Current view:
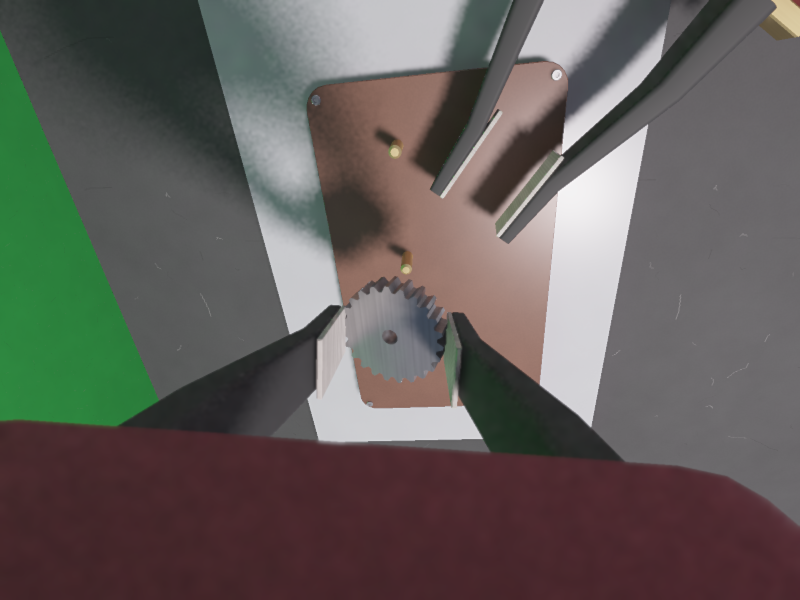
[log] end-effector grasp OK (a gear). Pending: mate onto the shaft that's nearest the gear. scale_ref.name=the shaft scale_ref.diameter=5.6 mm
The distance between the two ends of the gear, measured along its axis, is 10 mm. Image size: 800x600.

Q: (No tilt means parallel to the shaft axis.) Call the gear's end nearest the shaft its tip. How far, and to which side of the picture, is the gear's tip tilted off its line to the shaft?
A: 17° to the right
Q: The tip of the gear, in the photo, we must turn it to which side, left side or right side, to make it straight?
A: left
